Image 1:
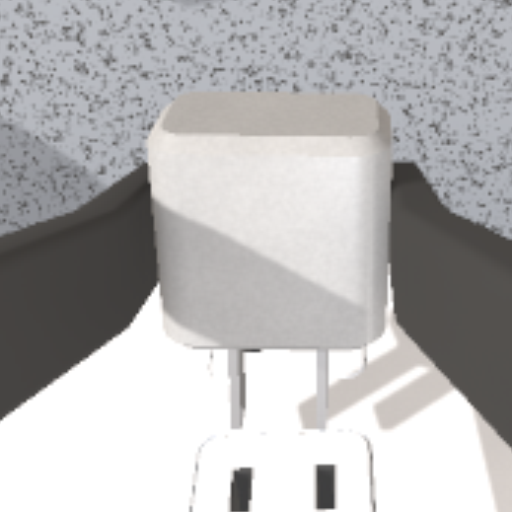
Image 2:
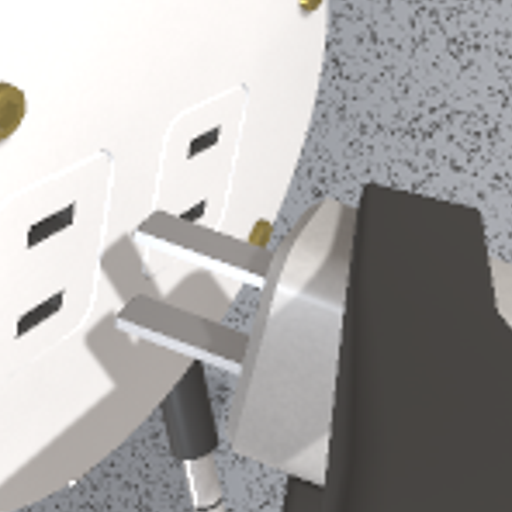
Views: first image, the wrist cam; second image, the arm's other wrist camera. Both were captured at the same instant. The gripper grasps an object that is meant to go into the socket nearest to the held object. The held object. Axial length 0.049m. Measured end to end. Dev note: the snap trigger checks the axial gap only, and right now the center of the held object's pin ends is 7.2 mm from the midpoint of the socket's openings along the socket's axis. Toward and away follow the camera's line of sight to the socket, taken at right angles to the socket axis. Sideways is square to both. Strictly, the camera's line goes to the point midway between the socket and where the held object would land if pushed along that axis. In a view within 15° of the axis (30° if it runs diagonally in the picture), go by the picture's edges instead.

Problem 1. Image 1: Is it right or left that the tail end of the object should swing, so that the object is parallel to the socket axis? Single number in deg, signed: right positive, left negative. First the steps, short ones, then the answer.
Leading end at [280, 417]
30 mm back along its center line: [276, 244]
If it were straight, that would be at [267, 266]
The difference has a component of 10.7 px right
At about 7.41 px/mm, that's 10.7 / 7.41 = 1.4 mm
Its tail end leans asin(1.4 / 30) = 3° that way, so its leading end points left
Final answer: -3

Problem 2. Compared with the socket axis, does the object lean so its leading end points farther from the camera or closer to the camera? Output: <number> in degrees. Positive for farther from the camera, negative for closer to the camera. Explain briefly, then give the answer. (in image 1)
Leading end at [280, 417]
30 mm back along its center line: [276, 244]
If it were straight, that would be at [267, 266]
The difference has a component of 23.6 px farther from the camera
At about 4.67 px/mm, that's 23.6 / 4.67 = 5.1 mm
Its tail end leans asin(5.1 / 30) = 10° that way, so its leading end points closer to the camera
Final answer: -10

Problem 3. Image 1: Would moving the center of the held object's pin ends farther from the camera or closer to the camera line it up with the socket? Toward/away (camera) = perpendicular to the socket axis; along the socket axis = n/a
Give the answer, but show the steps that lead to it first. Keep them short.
Image 1: leading end at [280, 417], socket at [283, 488]
Image 2: leading end at [133, 267], socket at [45, 270]
Let g be the gap along the axis, d the offset away from image 1's camera, and s the offset to the right in image 1
s ≈ 0.5 mm
In image 1 it looks 10.3 mm out along the axis: 0.59 g + 0.8 d = 10.3
In image 2 it looks 9.0 mm out along the axis: 0.87 g + 0.34 d + 0.36 s = 9.0
Solving: g = 7.2 mm, d = 7.6 mm
Final answer: closer

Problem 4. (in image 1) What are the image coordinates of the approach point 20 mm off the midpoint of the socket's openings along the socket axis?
[275, 397]

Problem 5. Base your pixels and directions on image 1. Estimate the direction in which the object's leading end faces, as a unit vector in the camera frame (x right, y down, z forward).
[-0.02, 0.91, 0.42]

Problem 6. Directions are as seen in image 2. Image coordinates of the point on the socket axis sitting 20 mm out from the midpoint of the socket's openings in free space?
[185, 339]

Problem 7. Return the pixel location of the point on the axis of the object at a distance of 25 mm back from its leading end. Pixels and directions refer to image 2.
[320, 337]

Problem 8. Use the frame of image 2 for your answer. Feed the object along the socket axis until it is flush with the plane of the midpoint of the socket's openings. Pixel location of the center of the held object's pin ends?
[86, 244]

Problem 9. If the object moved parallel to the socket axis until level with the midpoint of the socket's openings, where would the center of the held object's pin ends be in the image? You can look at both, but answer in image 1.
[283, 448]

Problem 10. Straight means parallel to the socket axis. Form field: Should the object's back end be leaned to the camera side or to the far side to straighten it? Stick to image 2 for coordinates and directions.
The back end should be leaned 9° to the camera side.

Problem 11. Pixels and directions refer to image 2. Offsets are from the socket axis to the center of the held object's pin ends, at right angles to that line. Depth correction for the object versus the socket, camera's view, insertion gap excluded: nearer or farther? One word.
nearer
